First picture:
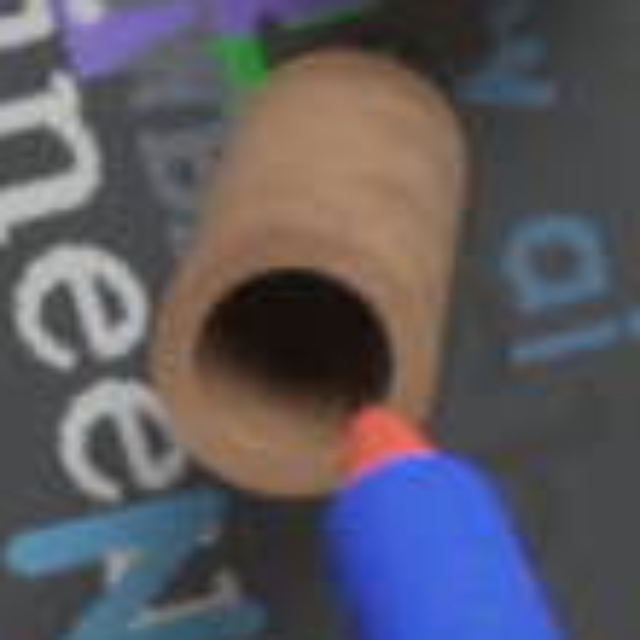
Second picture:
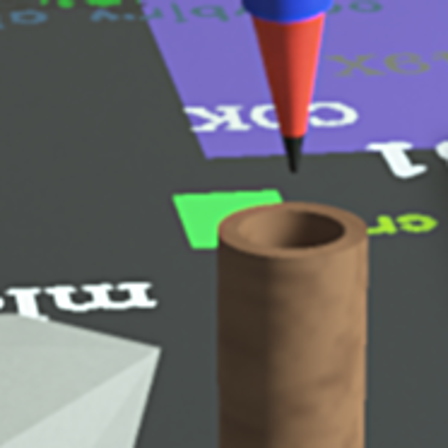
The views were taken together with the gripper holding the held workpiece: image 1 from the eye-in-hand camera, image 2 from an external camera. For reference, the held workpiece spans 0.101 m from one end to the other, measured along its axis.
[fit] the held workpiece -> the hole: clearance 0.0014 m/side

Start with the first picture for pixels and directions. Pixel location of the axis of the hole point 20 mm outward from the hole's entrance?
(267, 463)
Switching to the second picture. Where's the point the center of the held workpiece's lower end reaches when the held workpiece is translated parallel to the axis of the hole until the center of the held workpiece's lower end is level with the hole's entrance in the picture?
(293, 245)
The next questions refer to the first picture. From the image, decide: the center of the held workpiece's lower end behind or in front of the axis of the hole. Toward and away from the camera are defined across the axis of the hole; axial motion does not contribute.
In front
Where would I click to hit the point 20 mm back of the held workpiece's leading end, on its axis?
(406, 516)
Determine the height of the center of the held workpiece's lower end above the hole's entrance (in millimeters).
10
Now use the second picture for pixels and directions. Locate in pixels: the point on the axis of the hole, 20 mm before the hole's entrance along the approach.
(293, 78)
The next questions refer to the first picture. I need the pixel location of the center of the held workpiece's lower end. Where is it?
(363, 401)
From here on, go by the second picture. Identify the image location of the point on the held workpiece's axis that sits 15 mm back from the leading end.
(289, 64)
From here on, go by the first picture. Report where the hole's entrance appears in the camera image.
(293, 362)
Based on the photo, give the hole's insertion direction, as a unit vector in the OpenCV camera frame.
[0.00, -0.32, 0.95]
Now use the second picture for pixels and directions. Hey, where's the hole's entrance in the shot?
(292, 229)
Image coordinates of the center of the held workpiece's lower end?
(294, 171)
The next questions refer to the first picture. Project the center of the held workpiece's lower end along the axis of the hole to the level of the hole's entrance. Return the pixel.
(373, 354)
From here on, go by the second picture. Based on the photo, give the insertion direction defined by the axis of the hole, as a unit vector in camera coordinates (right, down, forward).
[-0.04, 0.88, 0.47]
